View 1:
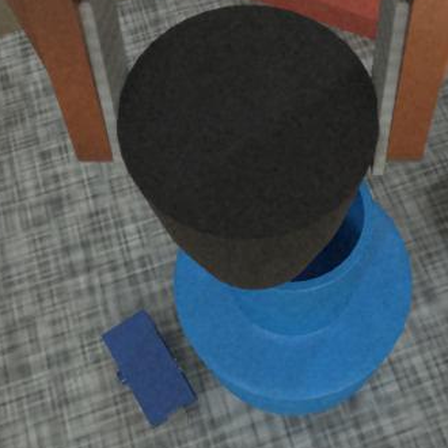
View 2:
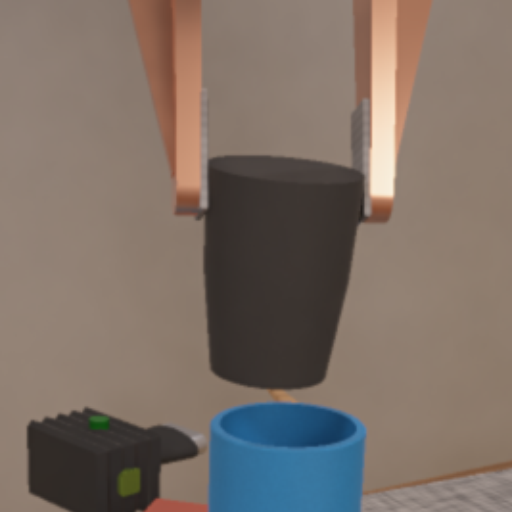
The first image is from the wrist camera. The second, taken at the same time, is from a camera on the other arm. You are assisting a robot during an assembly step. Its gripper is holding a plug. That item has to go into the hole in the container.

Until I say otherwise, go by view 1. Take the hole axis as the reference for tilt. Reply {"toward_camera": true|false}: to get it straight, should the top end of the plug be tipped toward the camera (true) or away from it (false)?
{"toward_camera": false}
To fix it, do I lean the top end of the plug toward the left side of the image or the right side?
Left side
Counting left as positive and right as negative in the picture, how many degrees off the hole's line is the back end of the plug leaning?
-2.0°
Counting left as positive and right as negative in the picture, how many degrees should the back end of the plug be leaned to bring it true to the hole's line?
2.0°
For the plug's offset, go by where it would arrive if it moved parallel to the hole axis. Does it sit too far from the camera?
No.
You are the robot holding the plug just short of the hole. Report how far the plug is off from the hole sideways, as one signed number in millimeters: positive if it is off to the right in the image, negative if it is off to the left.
-8 mm
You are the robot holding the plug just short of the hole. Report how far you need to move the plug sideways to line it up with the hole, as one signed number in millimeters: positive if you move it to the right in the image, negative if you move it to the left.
+8 mm
